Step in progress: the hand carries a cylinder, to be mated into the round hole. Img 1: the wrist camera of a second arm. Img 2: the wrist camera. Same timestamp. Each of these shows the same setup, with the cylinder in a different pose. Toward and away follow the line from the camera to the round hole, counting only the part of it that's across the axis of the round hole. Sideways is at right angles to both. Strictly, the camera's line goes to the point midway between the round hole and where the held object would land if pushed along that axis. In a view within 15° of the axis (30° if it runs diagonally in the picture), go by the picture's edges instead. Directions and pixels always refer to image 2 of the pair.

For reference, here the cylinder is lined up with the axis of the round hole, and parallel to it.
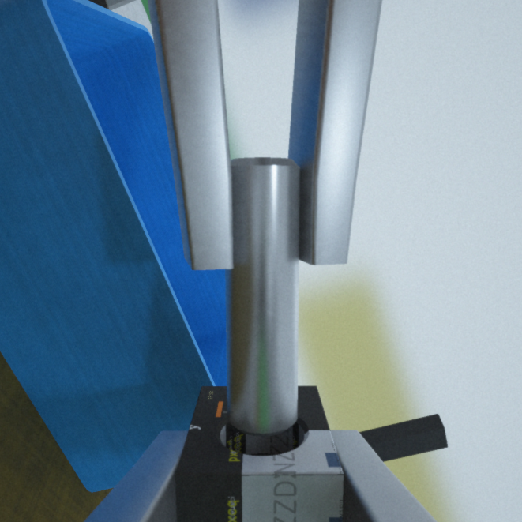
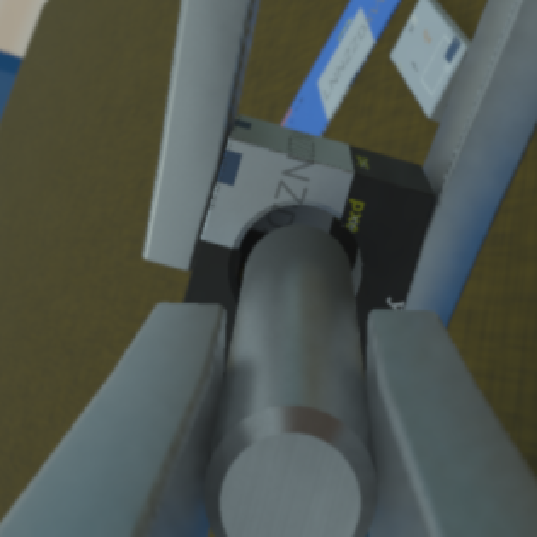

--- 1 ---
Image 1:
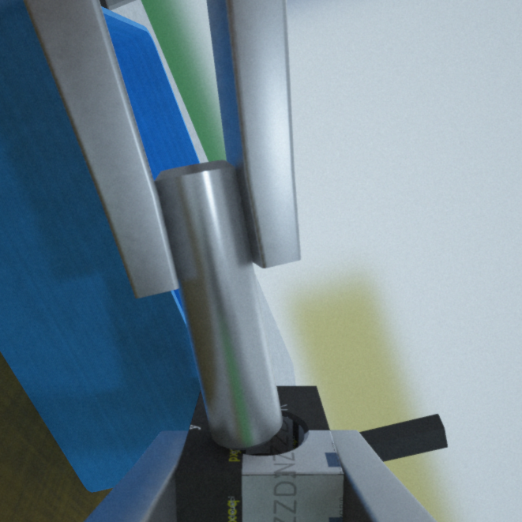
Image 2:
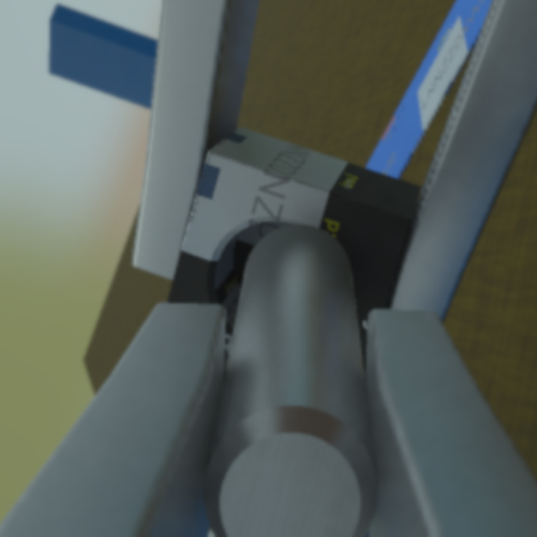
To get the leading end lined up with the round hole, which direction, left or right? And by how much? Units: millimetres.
Left, 2.6 mm
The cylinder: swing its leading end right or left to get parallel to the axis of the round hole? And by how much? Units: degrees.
Right, 9 degrees
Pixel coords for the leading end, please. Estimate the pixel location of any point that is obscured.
[298, 274]

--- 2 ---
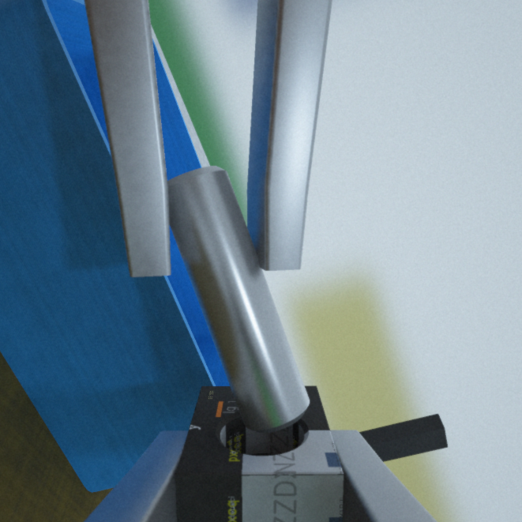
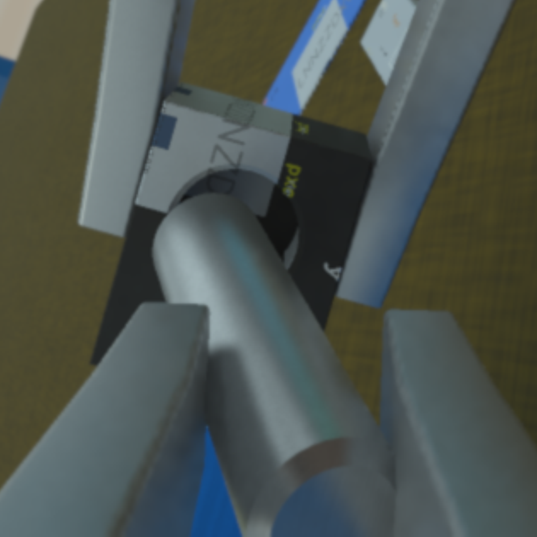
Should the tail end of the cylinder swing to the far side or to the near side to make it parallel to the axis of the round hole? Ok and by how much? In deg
Near side, 4 degrees
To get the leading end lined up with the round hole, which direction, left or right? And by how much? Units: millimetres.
Right, 4.7 mm
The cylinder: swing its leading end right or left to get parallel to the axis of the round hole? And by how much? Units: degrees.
Right, 20 degrees
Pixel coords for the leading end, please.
[205, 240]
